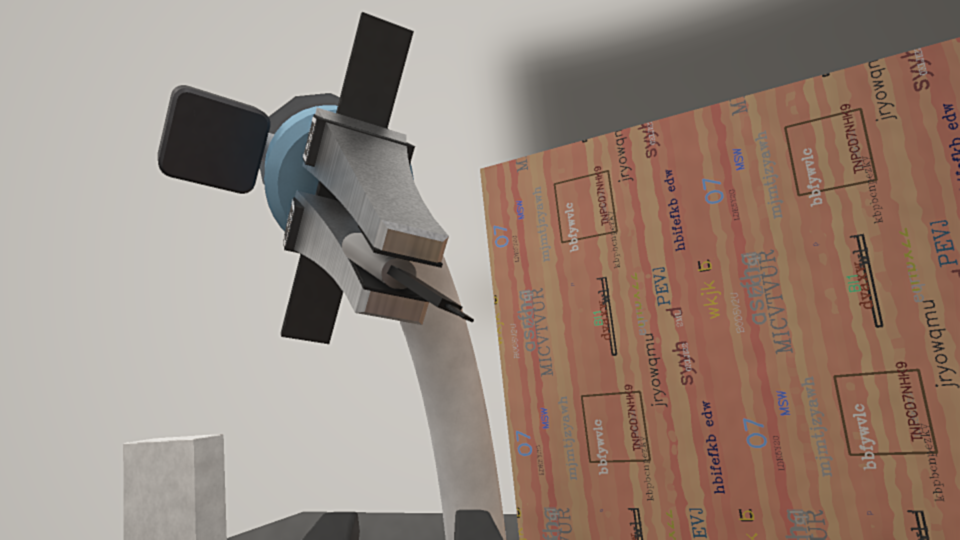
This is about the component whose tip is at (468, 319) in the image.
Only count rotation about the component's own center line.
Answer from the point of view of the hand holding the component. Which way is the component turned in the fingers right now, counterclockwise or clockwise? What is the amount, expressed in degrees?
15.2° counterclockwise
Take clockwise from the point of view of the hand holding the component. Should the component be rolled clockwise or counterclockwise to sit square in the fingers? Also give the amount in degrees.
15.2° clockwise
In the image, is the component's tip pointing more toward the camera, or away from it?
Toward
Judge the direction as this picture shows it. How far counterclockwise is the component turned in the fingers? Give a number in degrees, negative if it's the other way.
-15.2
